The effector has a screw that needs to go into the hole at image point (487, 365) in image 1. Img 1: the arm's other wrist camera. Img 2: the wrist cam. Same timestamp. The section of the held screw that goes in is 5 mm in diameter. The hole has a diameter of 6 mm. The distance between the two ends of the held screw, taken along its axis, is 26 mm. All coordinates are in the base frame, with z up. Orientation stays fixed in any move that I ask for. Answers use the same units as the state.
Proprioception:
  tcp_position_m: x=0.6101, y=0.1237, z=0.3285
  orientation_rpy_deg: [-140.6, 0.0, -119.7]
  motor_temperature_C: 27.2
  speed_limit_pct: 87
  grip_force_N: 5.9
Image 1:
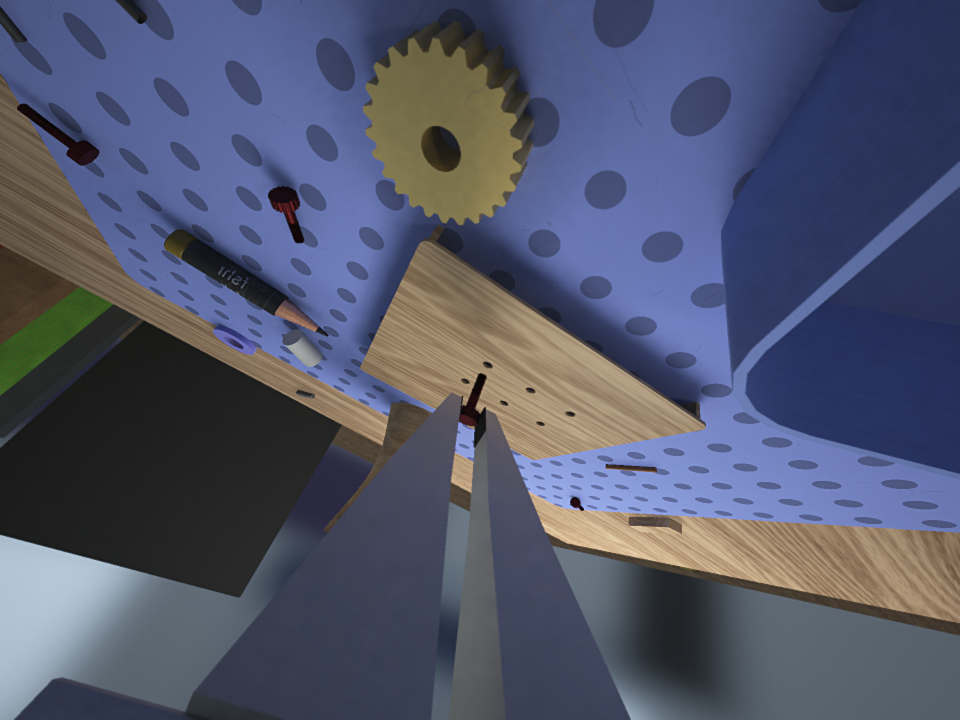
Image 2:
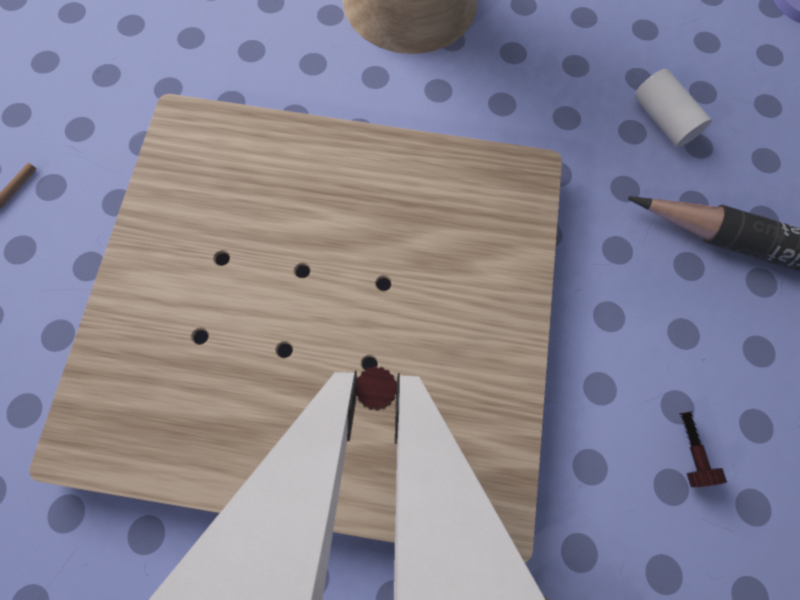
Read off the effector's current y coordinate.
0.1237

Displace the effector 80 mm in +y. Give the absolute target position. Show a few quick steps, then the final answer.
Now at x=0.6101, y=0.1237, z=0.3285
Move by x=0.0000, y=0.0800, z=0.0000
x: 0.6101 + 0.0000 = 0.6101
y: 0.1237 + 0.0800 = 0.2037
z: 0.3285 + 0.0000 = 0.3285
Answer: x=0.6101, y=0.2037, z=0.3285
